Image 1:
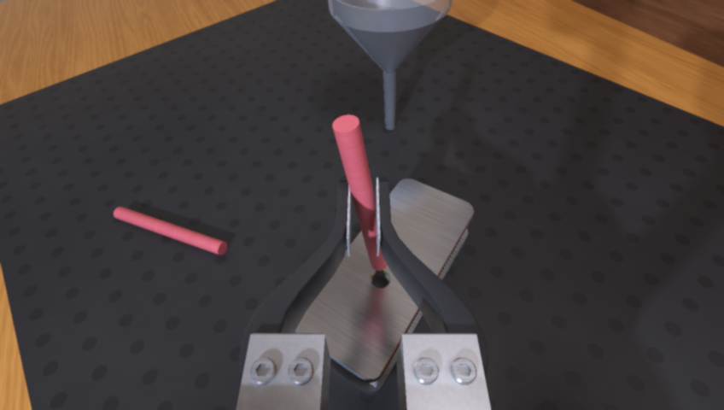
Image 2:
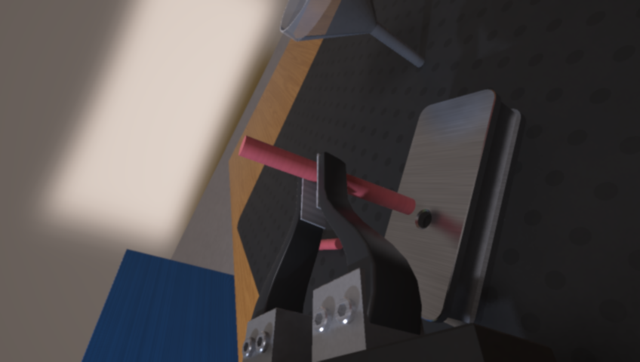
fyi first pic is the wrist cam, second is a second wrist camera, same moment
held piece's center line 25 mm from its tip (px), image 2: [360, 188]
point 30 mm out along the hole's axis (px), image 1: [378, 240]
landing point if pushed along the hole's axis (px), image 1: [379, 271]
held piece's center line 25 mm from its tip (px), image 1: [370, 228]
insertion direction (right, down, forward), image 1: [0.06, 0.63, 0.77]
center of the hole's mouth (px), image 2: [423, 219]

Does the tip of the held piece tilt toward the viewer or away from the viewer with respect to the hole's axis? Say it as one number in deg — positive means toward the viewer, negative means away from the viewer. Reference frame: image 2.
4

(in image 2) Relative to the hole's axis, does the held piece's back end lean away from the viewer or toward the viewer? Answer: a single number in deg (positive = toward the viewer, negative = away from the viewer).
-4
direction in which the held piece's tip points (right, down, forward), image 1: [0.16, 0.63, 0.76]
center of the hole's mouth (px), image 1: [380, 279]
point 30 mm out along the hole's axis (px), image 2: [369, 195]

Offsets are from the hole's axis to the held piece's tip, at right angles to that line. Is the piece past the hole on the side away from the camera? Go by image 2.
Yes

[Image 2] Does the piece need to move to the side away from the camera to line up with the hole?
No
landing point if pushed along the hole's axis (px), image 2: [421, 212]
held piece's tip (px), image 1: [379, 262]
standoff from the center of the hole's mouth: 7.4 mm
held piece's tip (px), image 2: [409, 206]

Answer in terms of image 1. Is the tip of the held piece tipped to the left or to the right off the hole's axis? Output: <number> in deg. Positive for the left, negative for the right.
-6

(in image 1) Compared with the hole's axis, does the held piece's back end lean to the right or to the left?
left
